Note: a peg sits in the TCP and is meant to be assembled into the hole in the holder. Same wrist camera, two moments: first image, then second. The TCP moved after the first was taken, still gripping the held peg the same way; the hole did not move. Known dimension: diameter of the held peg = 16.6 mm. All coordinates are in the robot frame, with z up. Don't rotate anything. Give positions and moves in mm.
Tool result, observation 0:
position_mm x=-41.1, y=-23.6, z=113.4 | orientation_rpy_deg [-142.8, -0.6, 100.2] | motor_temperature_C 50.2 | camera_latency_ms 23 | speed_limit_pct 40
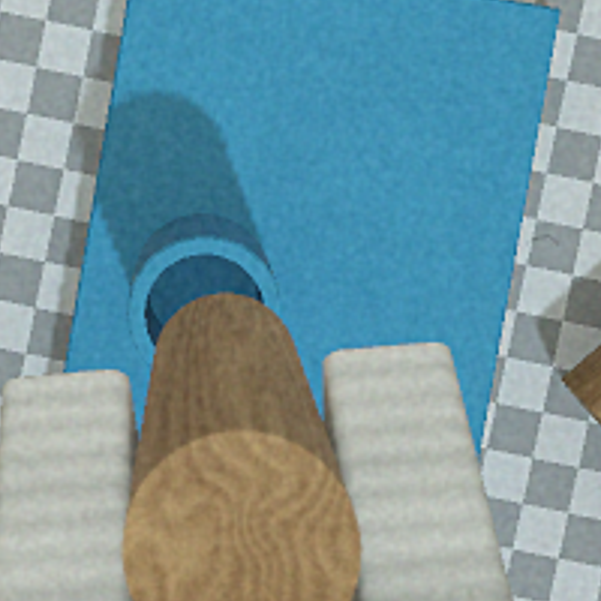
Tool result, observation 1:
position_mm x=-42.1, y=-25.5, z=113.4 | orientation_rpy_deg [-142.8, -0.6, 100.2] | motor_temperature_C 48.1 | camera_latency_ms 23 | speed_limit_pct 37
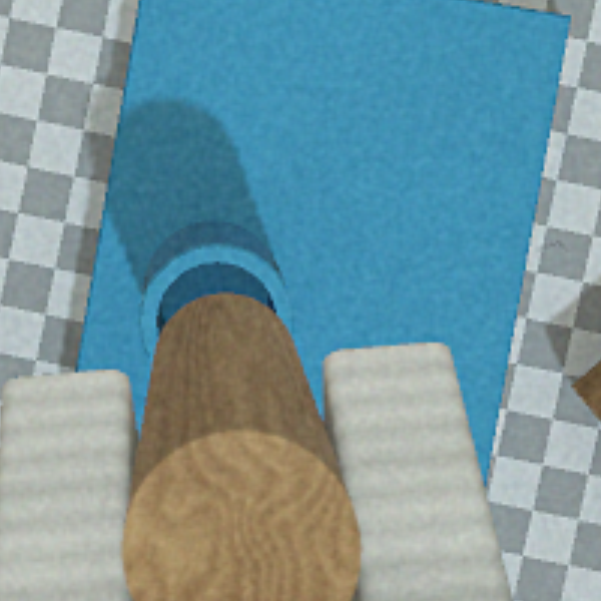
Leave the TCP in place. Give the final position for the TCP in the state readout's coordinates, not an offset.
x=-42.1, y=-25.5, z=113.4
